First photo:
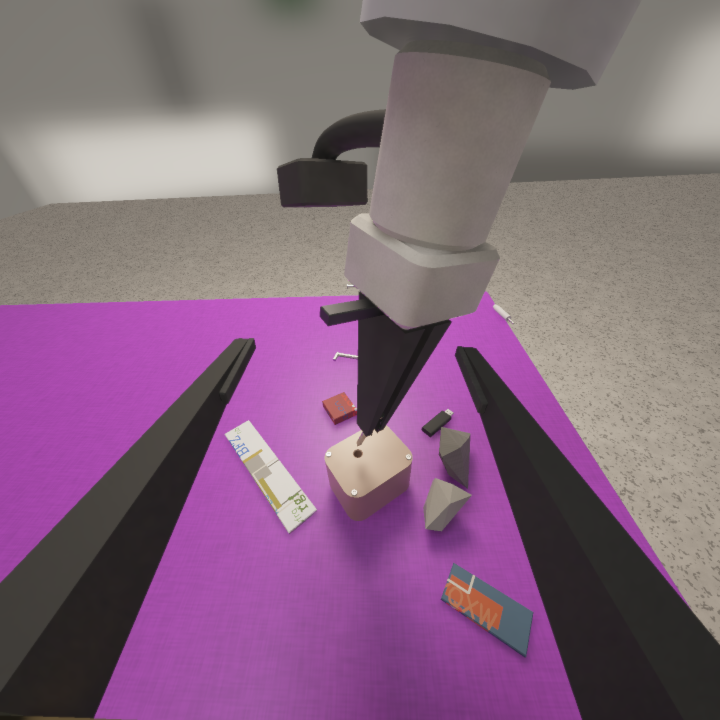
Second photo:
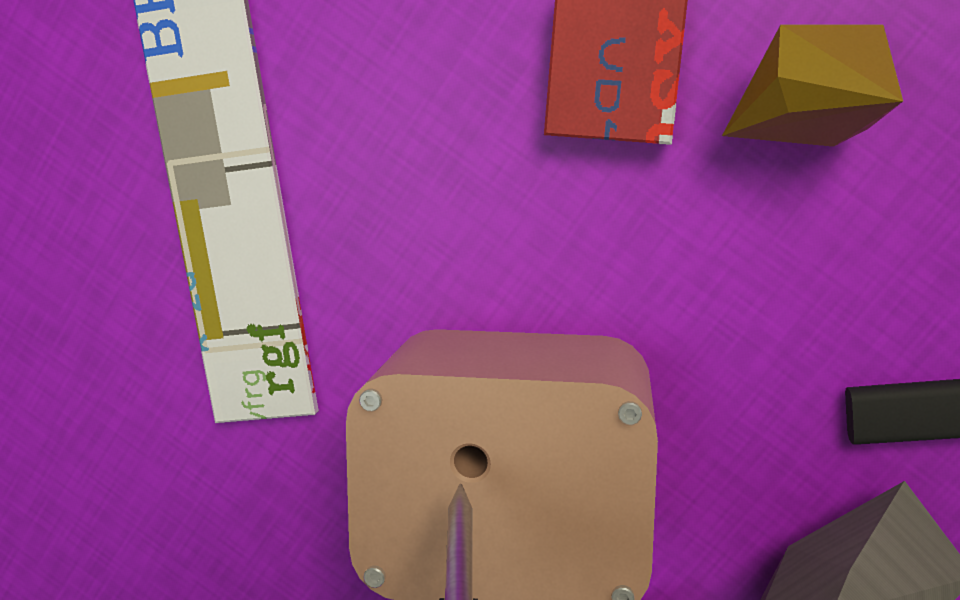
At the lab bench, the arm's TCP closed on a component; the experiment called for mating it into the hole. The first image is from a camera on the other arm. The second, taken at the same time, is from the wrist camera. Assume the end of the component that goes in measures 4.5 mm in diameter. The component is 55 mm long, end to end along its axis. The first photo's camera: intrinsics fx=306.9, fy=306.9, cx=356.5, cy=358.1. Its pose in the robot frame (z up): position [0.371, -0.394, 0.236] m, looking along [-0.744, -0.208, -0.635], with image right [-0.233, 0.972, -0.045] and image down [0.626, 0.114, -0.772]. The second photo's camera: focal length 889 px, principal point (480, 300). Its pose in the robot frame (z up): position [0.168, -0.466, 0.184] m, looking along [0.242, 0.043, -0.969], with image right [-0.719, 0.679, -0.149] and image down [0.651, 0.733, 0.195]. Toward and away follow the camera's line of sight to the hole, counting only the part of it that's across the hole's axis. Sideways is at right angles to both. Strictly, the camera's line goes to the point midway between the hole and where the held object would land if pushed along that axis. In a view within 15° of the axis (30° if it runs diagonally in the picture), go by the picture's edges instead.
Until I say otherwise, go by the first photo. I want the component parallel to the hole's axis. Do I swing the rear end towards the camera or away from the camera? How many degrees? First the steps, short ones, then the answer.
Tip at (357, 446)
20 mm back along its center line: (363, 434)
If it were straight, that would be at (356, 430)
The difference has a component of 4.2 px towards the camera
At about 1.1 px/mm, that's 4.2 / 1.1 = 3.8 mm
Its rear end leans asin(3.8 / 20) = 11° that way, so its tip points away from the camera
So: away, 11°

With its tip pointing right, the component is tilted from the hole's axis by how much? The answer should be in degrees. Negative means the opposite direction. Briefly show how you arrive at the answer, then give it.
Tip at (357, 446)
20 mm back along its center line: (363, 434)
If it were straight, that would be at (356, 430)
The difference has a component of 7.5 px right
At about 1.34 px/mm, that's 7.5 / 1.34 = 5.6 mm
Its rear end leans asin(5.6 / 20) = 16° that way, so its tip points left
So: -16
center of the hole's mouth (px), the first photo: (357, 453)
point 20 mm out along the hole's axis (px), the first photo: (356, 438)
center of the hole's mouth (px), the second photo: (470, 463)
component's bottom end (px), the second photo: (460, 485)
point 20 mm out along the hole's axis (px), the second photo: (452, 504)
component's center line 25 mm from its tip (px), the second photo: (458, 586)
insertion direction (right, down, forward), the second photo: [0.15, -0.20, 0.97]
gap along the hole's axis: 10.6 mm
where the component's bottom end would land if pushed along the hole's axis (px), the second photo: (469, 464)
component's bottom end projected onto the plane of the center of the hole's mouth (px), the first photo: (357, 453)
